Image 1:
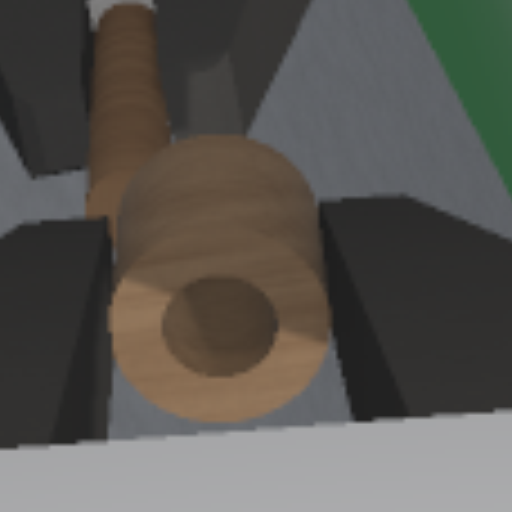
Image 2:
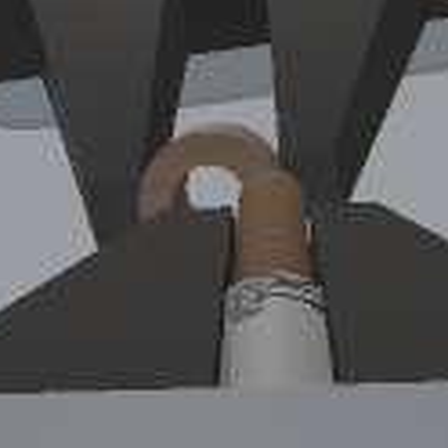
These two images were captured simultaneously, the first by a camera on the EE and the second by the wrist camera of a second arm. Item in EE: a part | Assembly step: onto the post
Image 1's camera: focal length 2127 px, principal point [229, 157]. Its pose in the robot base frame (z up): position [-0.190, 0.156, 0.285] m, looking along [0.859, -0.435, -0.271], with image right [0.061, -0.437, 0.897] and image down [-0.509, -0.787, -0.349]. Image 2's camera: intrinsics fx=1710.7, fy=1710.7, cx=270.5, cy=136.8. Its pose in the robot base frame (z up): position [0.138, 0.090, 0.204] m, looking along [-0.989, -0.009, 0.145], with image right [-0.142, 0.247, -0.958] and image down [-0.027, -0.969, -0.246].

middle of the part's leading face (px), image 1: [218, 225]
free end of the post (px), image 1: [130, 211]
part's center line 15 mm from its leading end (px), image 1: [219, 316]
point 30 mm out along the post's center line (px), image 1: [130, 364]
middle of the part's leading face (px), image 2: [209, 202]
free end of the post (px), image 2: [271, 201]
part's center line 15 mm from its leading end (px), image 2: [219, 189]
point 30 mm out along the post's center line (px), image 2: [270, 155]
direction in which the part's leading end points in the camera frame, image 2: [-0.05, 0.07, -1.00]
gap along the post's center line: 4.7 mm
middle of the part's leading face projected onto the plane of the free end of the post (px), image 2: [207, 211]
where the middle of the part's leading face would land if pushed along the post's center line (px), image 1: [216, 204]

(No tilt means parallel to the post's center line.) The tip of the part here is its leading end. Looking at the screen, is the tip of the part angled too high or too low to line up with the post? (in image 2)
Too high

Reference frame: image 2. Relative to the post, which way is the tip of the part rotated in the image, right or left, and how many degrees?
Left, 3 degrees

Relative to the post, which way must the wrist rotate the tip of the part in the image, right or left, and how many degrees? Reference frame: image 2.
Right, 3 degrees

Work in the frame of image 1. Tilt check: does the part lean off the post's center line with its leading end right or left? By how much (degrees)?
right, 2°

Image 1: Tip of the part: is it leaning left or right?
Right.
